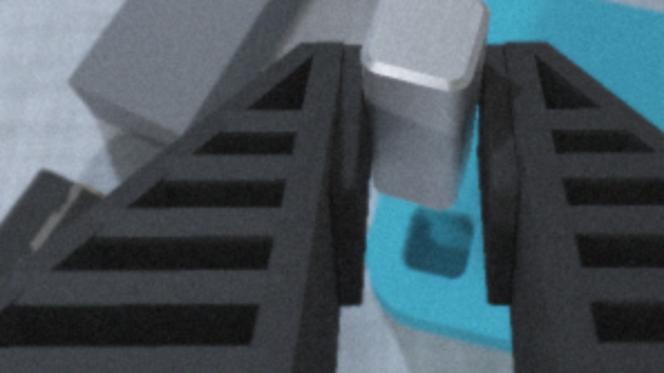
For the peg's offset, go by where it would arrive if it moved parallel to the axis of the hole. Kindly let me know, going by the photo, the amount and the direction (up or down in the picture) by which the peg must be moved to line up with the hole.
Up, 5 mm
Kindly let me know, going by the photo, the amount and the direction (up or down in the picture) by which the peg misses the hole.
Down, 5 mm
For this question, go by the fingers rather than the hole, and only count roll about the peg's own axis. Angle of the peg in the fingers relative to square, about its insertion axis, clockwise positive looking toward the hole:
+16°
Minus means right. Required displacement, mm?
-3 mm
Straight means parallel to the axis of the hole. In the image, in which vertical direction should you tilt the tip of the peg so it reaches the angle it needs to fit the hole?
Up
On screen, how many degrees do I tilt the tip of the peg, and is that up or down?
3°, up
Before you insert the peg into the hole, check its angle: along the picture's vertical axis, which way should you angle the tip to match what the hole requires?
Up
